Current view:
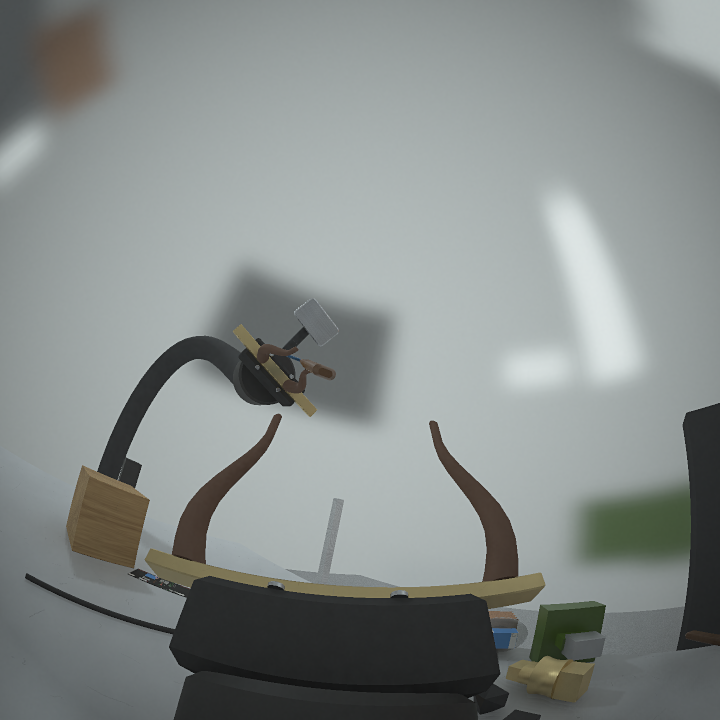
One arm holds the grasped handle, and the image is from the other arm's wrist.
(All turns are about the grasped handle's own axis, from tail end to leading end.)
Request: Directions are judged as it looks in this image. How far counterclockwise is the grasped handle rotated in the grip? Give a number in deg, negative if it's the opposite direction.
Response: +27.4

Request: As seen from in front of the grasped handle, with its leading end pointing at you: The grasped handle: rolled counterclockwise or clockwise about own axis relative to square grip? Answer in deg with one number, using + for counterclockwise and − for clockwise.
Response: +27.4

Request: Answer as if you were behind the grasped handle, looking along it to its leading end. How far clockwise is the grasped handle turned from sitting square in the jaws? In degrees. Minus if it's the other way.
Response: +27.4

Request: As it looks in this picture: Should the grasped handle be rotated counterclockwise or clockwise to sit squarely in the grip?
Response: Clockwise
